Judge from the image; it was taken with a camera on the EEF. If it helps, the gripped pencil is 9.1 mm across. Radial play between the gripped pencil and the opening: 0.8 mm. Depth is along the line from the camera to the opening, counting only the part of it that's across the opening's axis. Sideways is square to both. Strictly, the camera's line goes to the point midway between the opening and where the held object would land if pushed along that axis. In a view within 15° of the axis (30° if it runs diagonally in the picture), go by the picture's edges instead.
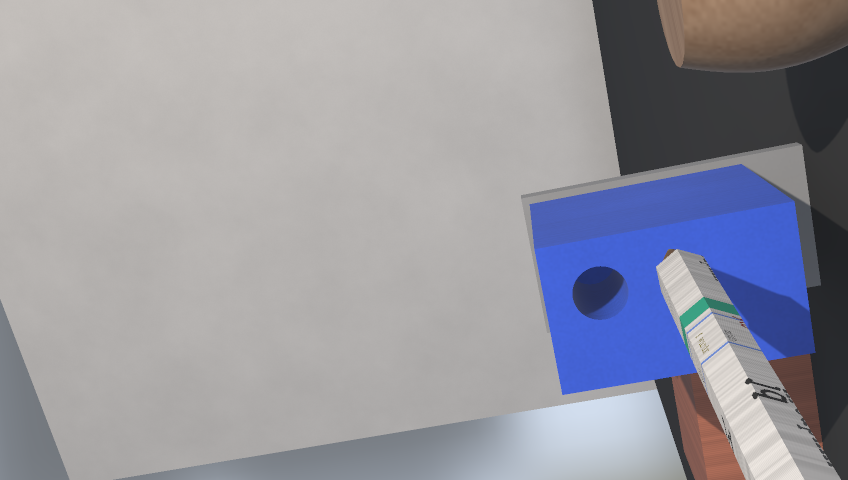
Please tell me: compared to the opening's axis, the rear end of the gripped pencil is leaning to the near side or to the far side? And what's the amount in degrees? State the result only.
Far side, 5°

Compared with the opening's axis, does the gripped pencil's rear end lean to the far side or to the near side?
Far side

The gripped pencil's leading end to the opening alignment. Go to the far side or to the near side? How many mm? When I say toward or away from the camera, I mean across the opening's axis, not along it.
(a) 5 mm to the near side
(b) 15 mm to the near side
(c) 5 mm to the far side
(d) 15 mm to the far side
c

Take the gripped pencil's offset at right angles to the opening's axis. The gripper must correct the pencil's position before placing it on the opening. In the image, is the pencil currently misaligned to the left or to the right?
To the right

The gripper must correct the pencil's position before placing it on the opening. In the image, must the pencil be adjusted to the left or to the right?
To the left

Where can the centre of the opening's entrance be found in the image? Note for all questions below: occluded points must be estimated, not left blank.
(600, 293)

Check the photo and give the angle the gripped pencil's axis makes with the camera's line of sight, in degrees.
20°

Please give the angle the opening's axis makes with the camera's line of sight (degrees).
16°

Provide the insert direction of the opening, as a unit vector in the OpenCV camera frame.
[0.08, -0.22, 0.97]

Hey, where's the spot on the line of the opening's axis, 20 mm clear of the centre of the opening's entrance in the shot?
(610, 324)

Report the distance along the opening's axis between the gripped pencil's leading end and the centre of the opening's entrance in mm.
11 mm

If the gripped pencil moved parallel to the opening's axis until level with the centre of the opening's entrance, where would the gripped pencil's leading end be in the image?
(661, 237)
